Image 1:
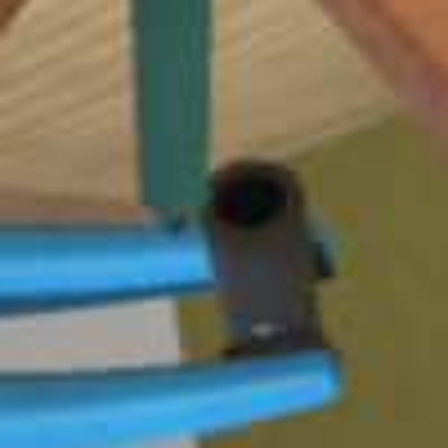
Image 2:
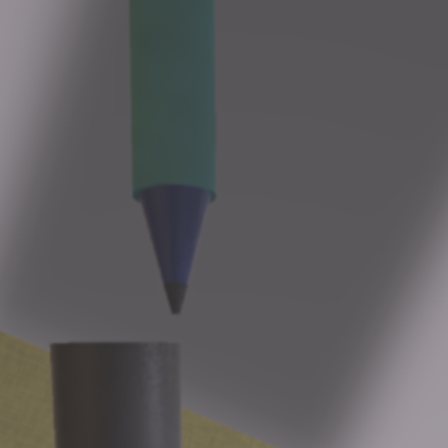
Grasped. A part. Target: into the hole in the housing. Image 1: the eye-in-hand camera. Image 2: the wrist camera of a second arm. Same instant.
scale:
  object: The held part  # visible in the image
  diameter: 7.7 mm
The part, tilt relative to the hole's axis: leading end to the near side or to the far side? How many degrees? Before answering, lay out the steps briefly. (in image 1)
If it were straight, the part would be seen about 33° from end-on
It's seen about 32° from end-on
Its tail end leans 33 - 32 = 1° to the near side, so its leading end points to the far side
Answer: far side, 1 degree

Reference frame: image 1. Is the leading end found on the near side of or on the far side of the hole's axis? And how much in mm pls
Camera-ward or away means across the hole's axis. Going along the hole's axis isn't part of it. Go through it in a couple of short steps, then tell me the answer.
Image 1: leading end at (174, 238), hole at (250, 200)
Image 2: leading end at (175, 313), hole at (115, 343)
Let g be the gap along the axis, d the offset away from image 1's camera, and s the offset to the right in image 1
s ≈ -9.8 mm
In image 1 it looks -3.2 mm out along the axis: 0.56 g + 0.83 d + 0.05 s = -3.2
In image 2 it looks 2.7 mm out along the axis: 1.0 g - 0.03 s = 2.7
Solving: g = 2.4 mm, d = -4.9 mm
Answer: near side, 4.9 mm

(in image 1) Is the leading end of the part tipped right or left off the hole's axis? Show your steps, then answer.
Leading end at (174, 238)
30 mm back along its center line: (172, 87)
If it were straight, that would be at (133, 87)
The difference has a component of 38.1 px right
At about 9.99 px/mm, that's 38.1 / 9.99 = 3.8 mm
Its tail end leans asin(3.8 / 30) = 7° that way, so its leading end points left
Answer: left

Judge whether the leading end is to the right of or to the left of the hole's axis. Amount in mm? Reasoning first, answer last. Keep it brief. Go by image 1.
Leading end at (174, 238), hole at (250, 200)
Gap along the axis ≈ 2.4 mm
Pushed straight in, it lands at (176, 247)
Its miss has a component of 82.0 px left
Scale that way ≈ 8.4 px/mm
Offset = 82.0 / 8.4 = 9.8 mm
Answer: left, 9.8 mm

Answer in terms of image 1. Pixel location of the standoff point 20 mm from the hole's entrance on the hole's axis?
(232, 105)

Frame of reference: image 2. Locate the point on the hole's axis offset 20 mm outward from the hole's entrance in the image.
(108, 130)

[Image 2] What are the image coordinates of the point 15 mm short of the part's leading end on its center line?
(173, 144)

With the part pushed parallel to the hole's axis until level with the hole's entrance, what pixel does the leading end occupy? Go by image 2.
(176, 340)

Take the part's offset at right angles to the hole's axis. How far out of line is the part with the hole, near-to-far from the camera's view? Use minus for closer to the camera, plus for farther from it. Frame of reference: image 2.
-9.2 mm

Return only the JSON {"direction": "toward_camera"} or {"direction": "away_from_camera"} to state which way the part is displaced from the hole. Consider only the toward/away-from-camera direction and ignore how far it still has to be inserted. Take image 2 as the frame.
{"direction": "toward_camera"}
